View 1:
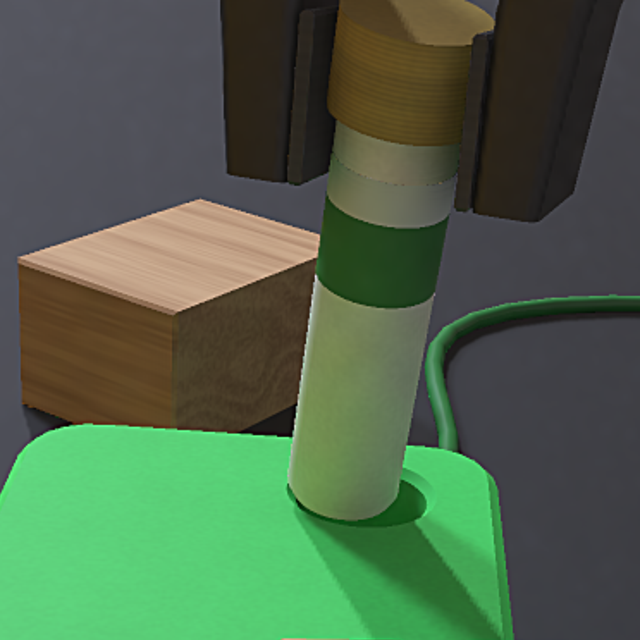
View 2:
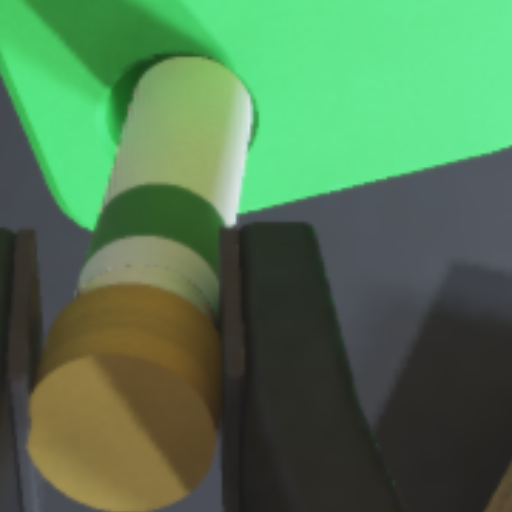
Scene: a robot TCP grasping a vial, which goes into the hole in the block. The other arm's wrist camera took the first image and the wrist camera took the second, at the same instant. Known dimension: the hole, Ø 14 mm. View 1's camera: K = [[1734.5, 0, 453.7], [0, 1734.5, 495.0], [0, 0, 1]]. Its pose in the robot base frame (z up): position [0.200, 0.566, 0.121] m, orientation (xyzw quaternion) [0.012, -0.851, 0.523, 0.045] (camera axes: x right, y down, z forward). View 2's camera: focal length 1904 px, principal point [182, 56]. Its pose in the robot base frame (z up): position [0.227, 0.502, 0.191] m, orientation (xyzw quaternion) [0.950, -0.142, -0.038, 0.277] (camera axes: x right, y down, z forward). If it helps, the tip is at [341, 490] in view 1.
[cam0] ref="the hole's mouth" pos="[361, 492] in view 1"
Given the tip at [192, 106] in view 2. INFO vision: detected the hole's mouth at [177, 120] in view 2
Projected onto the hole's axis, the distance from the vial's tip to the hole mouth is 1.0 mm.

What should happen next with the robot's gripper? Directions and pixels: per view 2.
Swing the vial's rear end 6° right and 7° away from the camera, pivoting on its tip. Move the vial 1.5 mm left and 2.4 mm away from the camera. Then push it straight in.
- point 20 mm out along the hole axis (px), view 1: [374, 315]
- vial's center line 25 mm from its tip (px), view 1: [375, 280]
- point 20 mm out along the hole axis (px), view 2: [178, 248]
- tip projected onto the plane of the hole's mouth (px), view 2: [192, 100]
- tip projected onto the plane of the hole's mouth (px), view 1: [341, 498]
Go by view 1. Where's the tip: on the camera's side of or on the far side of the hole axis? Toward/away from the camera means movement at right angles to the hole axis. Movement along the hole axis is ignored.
camera's side
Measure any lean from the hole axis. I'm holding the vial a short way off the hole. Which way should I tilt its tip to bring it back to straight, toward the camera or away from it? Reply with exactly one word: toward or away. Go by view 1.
toward
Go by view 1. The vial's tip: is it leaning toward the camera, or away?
away
